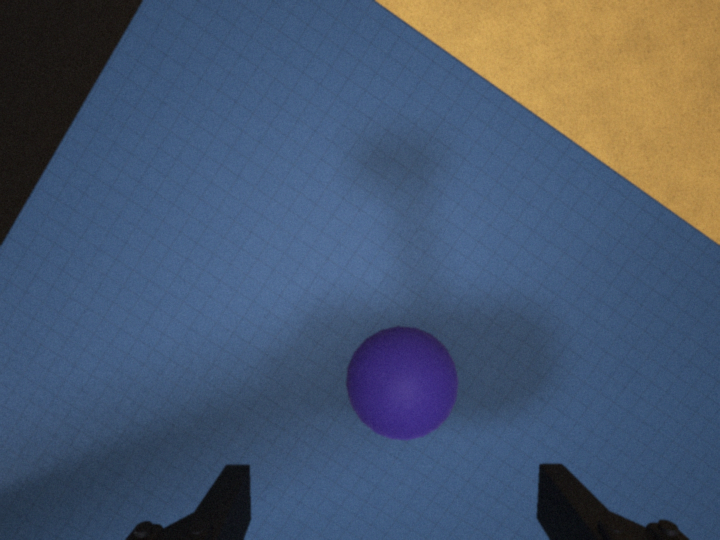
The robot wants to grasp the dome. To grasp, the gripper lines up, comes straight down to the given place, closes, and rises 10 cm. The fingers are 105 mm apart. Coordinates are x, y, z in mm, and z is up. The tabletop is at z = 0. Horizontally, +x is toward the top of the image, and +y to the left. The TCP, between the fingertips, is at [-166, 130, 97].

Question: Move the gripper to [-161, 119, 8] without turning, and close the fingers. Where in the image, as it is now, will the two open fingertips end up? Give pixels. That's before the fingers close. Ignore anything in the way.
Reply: [308, 385] and [490, 385]

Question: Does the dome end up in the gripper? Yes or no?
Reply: Yes

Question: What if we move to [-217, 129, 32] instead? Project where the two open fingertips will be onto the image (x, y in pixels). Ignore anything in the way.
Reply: [285, 505] and [482, 504]
